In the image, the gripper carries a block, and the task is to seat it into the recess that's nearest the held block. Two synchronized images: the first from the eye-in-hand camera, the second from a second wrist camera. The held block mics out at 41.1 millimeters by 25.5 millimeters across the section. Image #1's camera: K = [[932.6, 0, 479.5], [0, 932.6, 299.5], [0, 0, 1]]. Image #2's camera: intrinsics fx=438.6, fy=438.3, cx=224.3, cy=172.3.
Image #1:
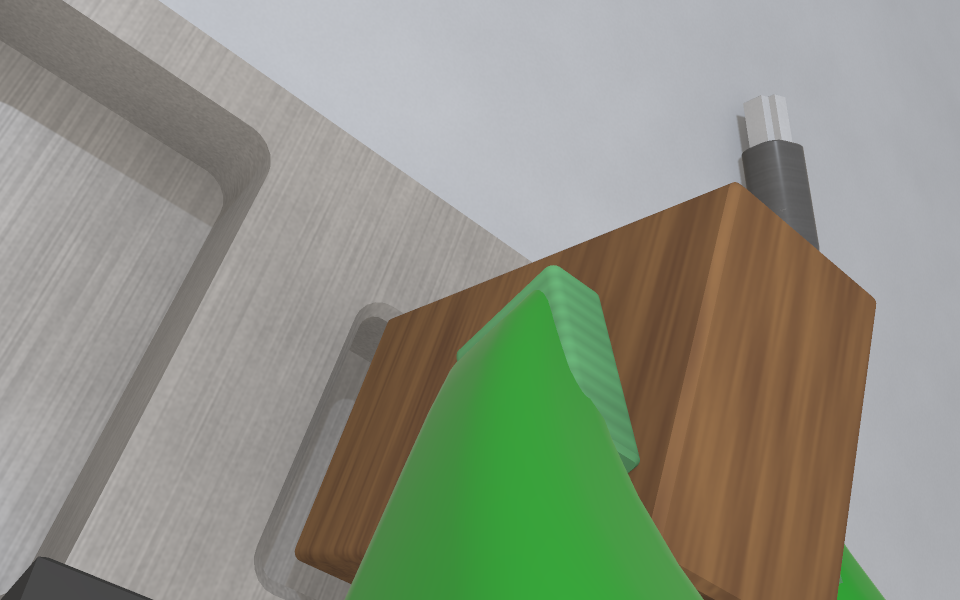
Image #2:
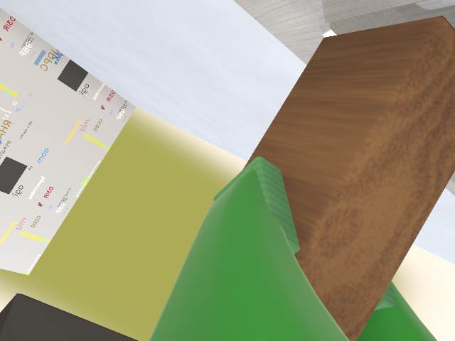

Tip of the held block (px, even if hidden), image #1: (407, 464)
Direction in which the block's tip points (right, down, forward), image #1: [-0.57, 0.22, 0.79]
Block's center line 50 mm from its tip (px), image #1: (625, 431)

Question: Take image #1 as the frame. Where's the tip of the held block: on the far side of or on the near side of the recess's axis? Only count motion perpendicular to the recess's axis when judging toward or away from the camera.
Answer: Far side

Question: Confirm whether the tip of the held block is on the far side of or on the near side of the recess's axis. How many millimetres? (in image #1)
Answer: Far side, 1.5 mm
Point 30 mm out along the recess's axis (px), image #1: (508, 455)
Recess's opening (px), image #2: (412, 55)
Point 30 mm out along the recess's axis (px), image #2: (352, 156)
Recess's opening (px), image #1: (396, 470)
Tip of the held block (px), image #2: (404, 57)
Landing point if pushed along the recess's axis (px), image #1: (403, 464)
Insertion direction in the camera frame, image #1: [-0.58, 0.21, 0.79]

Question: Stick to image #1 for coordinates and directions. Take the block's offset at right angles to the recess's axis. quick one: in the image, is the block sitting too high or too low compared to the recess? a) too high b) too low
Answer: a

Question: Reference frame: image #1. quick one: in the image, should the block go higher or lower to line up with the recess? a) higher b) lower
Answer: b
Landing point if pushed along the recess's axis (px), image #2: (406, 54)

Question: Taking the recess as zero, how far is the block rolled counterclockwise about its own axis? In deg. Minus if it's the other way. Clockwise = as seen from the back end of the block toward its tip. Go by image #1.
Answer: 0
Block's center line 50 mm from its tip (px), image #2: (303, 226)
